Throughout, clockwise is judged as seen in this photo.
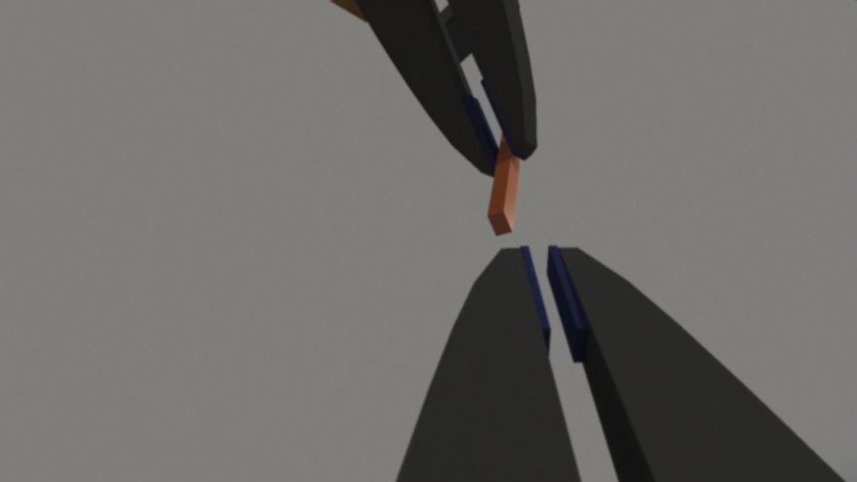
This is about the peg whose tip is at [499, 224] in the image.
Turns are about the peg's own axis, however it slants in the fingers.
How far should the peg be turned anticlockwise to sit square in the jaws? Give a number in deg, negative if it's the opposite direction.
20
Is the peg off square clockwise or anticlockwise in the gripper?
clockwise
